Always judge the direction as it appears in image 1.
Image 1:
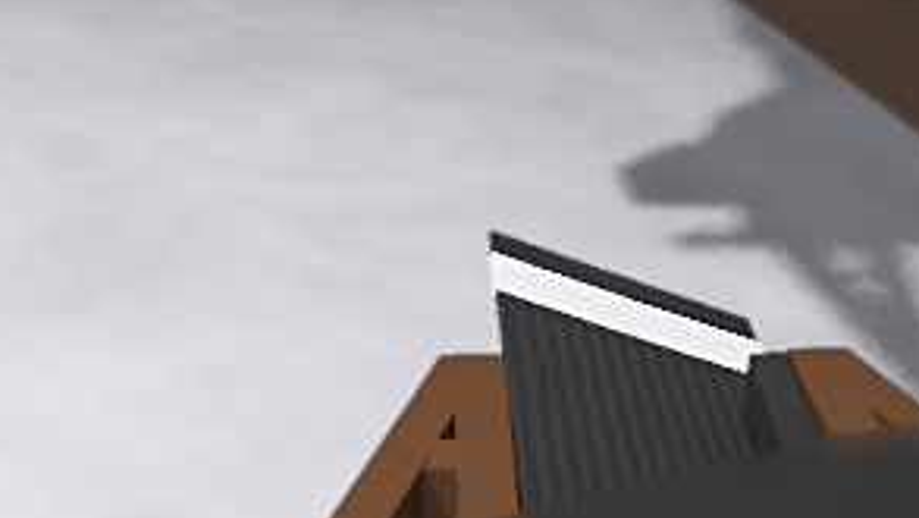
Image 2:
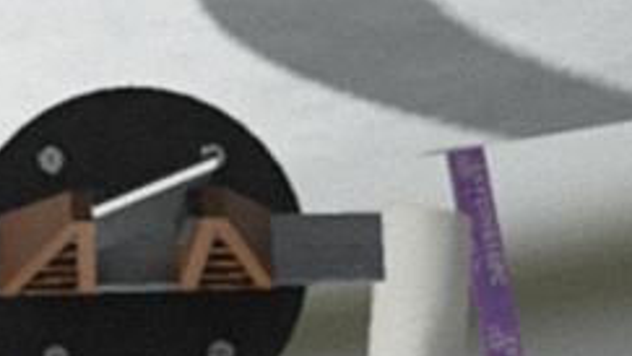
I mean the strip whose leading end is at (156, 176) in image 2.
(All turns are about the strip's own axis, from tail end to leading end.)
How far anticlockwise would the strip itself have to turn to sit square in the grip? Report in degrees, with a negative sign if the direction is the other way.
21.3
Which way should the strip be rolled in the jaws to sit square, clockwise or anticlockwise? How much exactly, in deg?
anticlockwise, 21.3°
